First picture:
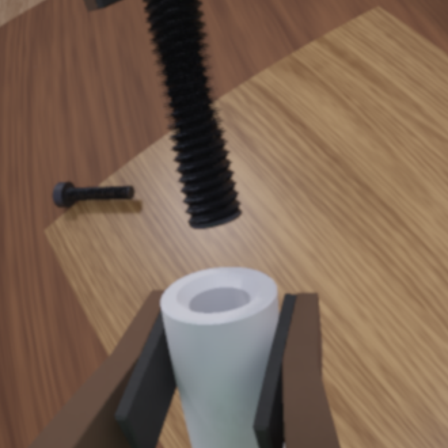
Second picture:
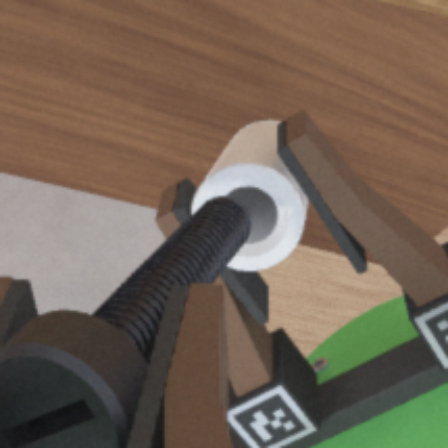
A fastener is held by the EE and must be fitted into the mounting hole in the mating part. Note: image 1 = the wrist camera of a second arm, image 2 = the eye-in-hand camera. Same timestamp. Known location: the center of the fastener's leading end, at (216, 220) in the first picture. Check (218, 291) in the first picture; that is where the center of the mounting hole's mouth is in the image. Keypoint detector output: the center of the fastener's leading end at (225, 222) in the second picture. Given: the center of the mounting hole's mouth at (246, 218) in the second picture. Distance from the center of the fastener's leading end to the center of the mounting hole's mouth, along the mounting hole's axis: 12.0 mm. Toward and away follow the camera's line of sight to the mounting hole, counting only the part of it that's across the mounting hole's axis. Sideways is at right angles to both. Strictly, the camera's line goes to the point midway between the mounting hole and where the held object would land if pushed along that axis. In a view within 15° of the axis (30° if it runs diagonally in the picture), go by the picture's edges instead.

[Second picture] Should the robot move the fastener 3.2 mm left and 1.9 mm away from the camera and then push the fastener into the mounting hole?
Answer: No. That move goes the wrong way. Tilt the fastener's back end 7.6 degrees right and 6.0 degrees toward the camera, pivoting on its tip. Move the fastener 3.2 mm right and 1.9 mm away from the camera. Then guide it straight in.
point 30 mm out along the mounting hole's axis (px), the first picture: (202, 122)
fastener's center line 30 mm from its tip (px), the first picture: (180, 50)
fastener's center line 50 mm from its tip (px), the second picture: (101, 360)
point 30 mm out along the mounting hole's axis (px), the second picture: (222, 276)
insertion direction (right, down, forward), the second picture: [0.01, -0.42, 0.91]
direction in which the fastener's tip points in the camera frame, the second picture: [0.18, -0.45, 0.88]
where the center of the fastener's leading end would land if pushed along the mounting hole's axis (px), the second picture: (235, 202)
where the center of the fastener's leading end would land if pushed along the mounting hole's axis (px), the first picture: (222, 282)
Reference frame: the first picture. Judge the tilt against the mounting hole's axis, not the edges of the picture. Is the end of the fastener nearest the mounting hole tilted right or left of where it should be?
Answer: right
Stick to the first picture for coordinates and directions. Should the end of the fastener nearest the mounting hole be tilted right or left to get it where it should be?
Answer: left
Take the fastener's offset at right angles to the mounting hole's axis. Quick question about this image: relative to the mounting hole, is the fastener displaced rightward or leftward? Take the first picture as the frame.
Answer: It's displaced rightward.
